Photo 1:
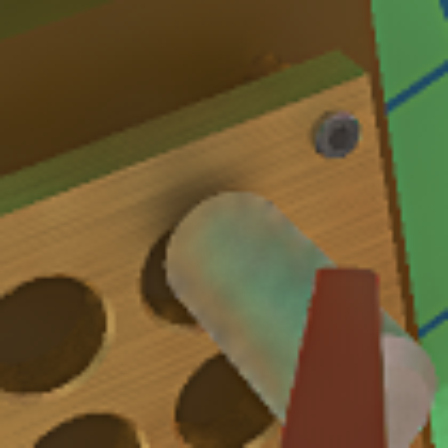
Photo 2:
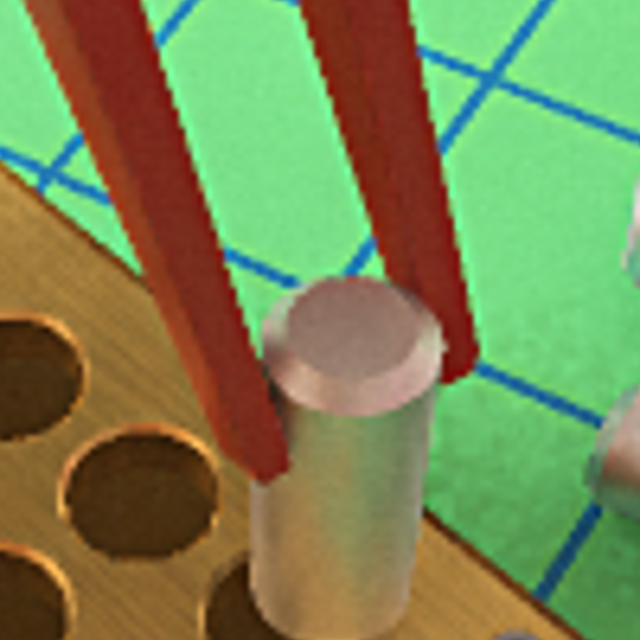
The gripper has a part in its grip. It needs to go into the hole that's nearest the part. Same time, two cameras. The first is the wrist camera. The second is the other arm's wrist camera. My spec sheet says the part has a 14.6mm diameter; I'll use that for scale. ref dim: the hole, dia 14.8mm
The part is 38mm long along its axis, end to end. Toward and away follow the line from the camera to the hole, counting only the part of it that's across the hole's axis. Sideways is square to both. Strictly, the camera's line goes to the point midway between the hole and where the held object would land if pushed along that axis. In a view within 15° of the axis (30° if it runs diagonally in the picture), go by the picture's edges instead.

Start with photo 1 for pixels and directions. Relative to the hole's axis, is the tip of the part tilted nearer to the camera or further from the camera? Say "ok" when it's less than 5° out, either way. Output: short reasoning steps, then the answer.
If it were straight, the part would be seen about 38° from end-on
It's seen about 35° from end-on
Its tail end leans 38 - 35 = 3° nearer to the camera, so its tip points further from the camera
Answer: ok

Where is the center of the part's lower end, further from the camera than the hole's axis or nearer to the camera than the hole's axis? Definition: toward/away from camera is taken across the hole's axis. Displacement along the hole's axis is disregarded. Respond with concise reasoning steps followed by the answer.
Photo 1: tip at [220, 244], hole at [206, 271]
Photo 2: tip at [329, 592], hole at [285, 616]
Let g be the gap along the axis, d the offset away from photo 1's camera, and s the offset to the right in photo 1
s ≈ 3.2 mm
In photo 1 it looks -1.3 mm out along the axis: 0.62 g + 0.78 d - 0.01 s = -1.3
In photo 2 it looks 2.3 mm out along the axis: 0.5 g - 0.81 d - 0.32 s = 2.3
Solving: g = 1.8 mm, d = -3.0 mm
Answer: Nearer

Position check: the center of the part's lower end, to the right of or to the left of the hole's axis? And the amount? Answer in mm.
Right, 3.2 mm
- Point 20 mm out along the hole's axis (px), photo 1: [284, 362]
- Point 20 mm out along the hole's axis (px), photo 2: [286, 499]
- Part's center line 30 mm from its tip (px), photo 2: [346, 390]
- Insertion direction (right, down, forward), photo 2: [0.10, 0.51, 0.85]
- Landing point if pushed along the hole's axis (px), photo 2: [329, 601]
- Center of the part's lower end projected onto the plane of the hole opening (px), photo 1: [213, 237]

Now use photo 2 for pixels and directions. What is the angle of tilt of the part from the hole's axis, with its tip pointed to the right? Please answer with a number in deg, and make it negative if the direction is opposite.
-2

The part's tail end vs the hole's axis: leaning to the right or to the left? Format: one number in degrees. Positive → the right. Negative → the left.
+2
